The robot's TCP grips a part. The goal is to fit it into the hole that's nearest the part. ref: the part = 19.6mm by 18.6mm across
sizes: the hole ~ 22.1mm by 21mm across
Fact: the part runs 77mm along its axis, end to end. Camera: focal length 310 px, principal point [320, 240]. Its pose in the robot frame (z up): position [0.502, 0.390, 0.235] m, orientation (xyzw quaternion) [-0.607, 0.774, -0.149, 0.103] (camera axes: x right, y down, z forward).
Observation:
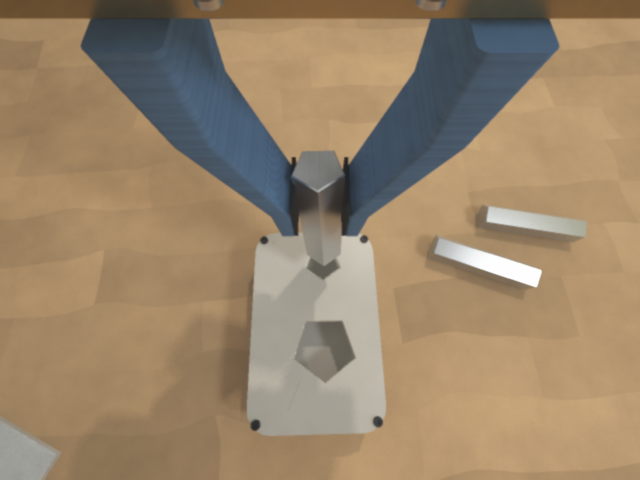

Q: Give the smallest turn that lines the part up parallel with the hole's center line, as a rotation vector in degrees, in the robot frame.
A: [2, -5, 0]
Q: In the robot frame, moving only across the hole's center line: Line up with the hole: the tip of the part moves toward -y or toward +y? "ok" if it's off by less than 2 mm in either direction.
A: ok
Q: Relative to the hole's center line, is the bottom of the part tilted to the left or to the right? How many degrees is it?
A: Right, 4 deg
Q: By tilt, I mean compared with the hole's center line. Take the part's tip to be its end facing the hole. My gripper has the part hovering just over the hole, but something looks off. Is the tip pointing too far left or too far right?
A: Too far right.
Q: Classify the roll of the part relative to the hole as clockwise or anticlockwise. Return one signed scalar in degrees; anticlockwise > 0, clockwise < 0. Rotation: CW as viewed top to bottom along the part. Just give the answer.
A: -1
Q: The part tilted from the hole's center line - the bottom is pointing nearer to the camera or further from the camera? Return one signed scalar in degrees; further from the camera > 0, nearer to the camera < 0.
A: -4
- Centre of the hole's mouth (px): [322, 262]
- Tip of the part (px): [323, 250]
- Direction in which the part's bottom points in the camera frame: [0.04, 0.42, 0.91]
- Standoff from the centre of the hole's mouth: 25.7 mm
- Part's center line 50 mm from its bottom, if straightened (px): [327, 212]
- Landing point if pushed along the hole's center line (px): [322, 262]
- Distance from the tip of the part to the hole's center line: 0.2 mm
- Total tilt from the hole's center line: 5 deg
